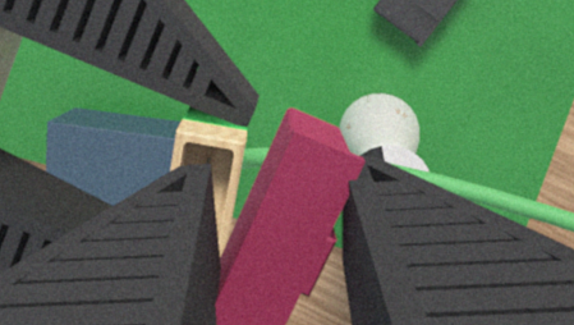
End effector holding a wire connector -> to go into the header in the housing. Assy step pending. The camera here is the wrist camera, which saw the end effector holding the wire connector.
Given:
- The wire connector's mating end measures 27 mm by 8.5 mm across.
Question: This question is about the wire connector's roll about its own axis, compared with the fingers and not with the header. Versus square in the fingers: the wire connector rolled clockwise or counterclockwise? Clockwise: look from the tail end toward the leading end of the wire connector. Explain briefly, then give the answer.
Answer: Across its leading end, its midline runs from (251, 188) to (303, 210)
Square in the fingers, that would run from (248, 200) to (306, 198)
So it's rolled about 27° clockwise
Answer: Clockwise

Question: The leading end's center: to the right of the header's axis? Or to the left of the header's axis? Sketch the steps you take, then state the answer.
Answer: Leading end at (277, 199), header at (196, 221)
Gap along the axis ≈ 16.0 mm
Pushed straight in, it lands at (276, 170)
Its miss has a component of 72.1 px right
Scale that way ≈ 5.87 px/mm
Offset = 72.1 / 5.87 = 12.3 mm
Answer: Right

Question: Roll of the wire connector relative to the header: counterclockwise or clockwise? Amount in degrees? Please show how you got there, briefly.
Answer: Across its leading end, its midline runs from (251, 188) to (303, 210)
Matched to the header, that would run from (249, 194) to (305, 204)
So it's rolled about 13° clockwise
Answer: Clockwise, 13°

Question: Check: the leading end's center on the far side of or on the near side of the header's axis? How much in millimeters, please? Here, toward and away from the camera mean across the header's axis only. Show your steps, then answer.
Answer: Leading end at (277, 199), header at (196, 221)
Gap along the axis ≈ 16.0 mm
Pushed straight in, it lands at (276, 170)
Its miss has a component of 60.2 px to the near side
Scale that way ≈ 5.62 px/mm
Offset = 60.2 / 5.62 = 10.7 mm
Answer: Near side, 10.7 mm
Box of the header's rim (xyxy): [160, 140, 235, 297]
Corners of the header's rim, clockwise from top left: (184, 140), (235, 150), (208, 297), (160, 288)
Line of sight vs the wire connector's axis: 17°
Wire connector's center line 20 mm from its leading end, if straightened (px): (279, 248)
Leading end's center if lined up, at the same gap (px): (187, 256)
